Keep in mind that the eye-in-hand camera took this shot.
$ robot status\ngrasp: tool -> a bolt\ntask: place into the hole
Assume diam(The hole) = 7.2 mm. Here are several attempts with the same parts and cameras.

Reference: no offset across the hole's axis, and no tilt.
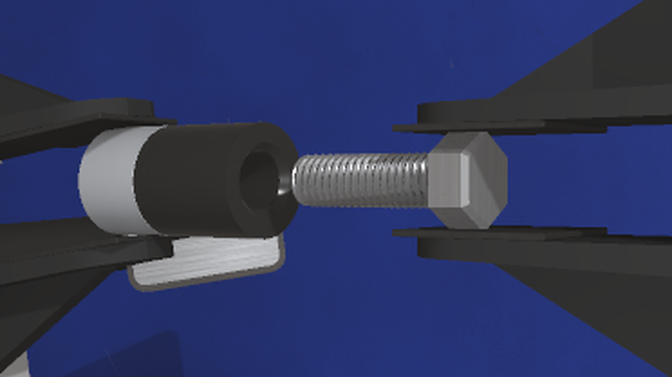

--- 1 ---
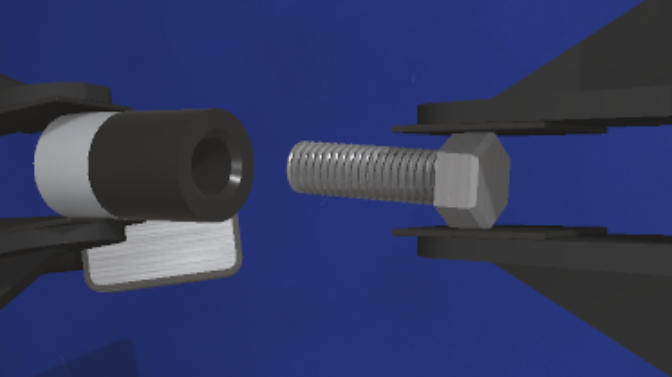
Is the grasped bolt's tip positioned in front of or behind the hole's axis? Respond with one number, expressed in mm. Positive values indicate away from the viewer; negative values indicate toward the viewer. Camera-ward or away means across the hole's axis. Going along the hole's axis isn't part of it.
-1
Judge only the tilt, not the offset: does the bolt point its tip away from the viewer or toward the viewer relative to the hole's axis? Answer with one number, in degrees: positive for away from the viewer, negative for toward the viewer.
-3.8
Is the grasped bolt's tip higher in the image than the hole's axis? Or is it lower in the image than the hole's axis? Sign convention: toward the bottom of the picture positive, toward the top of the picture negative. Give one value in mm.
0
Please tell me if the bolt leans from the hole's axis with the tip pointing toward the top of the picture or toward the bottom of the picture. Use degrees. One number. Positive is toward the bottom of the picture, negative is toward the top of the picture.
-3.6
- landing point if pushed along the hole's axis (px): (209, 166)
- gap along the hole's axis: 13 mm

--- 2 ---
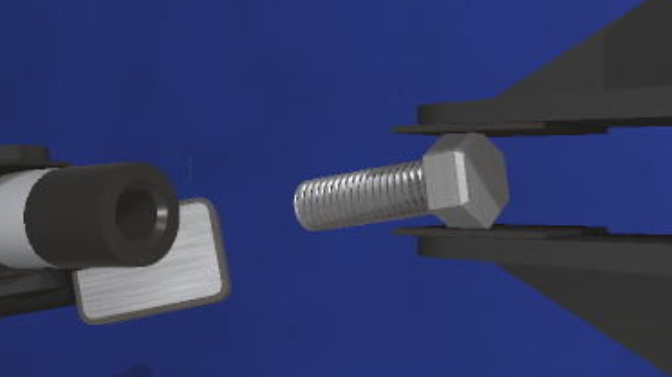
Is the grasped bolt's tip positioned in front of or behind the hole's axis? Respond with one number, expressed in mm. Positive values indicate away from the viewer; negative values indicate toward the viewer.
-2
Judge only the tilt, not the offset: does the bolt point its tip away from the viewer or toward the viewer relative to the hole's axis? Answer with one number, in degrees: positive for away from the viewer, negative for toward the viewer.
1.0
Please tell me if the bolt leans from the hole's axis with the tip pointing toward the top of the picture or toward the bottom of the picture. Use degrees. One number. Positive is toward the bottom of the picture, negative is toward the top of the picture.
5.2
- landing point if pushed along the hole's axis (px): (132, 214)
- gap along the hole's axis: 29 mm

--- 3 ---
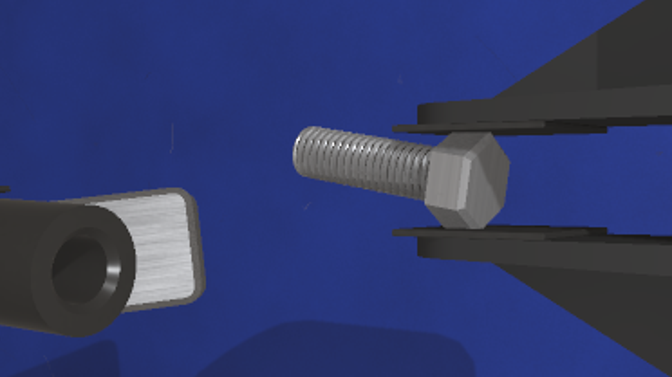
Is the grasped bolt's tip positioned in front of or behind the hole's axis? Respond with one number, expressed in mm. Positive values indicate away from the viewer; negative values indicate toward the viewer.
20
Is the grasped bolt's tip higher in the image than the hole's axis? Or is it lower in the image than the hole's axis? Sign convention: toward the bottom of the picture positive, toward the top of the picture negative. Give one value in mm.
-15
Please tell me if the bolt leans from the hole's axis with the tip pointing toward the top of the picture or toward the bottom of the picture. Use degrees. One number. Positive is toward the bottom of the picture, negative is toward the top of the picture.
-6.8
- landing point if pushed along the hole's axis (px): (229, 149)
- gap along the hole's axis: 12 mm

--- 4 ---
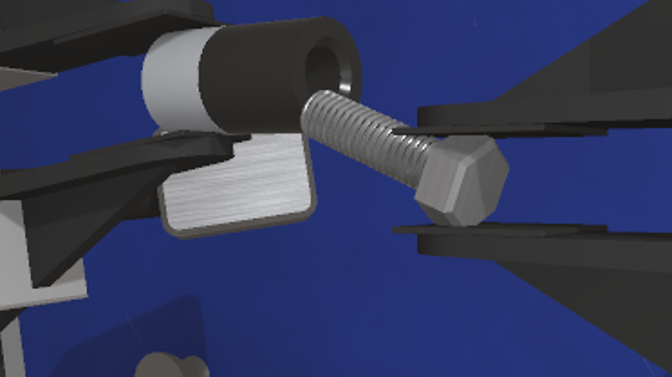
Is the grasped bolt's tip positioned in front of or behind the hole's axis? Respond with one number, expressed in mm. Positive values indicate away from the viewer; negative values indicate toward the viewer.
-5
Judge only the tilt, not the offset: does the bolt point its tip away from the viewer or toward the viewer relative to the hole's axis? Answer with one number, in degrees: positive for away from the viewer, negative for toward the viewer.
5.5
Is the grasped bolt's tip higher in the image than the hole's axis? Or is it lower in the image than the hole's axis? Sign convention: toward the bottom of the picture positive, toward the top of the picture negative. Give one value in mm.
4
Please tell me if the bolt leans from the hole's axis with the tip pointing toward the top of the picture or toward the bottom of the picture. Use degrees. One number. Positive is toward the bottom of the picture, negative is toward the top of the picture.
-20.9
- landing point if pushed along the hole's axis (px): (304, 113)
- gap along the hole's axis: 2 mm
